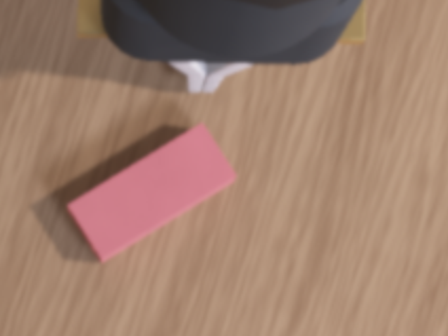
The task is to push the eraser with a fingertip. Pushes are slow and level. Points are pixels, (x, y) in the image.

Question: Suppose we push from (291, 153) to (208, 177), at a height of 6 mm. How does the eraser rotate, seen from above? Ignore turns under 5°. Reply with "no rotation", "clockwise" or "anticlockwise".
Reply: no rotation
